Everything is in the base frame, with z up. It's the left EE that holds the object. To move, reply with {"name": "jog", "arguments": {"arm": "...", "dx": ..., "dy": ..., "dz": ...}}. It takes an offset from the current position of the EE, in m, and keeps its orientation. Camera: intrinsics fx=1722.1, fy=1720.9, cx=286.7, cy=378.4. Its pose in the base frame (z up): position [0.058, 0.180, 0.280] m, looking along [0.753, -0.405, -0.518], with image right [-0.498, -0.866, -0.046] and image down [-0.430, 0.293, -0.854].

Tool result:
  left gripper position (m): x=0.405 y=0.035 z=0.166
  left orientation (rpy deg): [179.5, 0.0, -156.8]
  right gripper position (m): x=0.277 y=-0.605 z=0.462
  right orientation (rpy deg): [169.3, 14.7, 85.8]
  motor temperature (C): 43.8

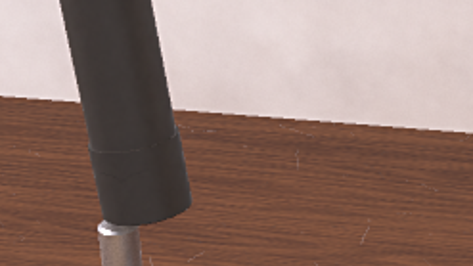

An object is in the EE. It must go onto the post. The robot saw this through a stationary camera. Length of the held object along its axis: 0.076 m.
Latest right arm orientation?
[169.3, 14.7, 85.8]
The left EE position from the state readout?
x=0.405 y=0.035 z=0.166
